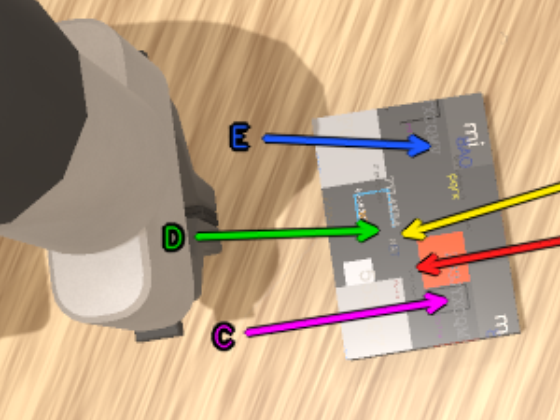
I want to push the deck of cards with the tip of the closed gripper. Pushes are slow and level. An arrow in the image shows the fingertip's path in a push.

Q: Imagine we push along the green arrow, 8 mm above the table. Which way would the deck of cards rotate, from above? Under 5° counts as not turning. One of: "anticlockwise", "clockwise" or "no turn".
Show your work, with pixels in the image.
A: The push goes from [198, 236] to [375, 230].
In the image, it goes mostly right.
The center of mass is at [416, 227].
The push's line passes through the center of mass.
Pushing right, through the center of mass, slides it with almost no turn.
Answer: no turn
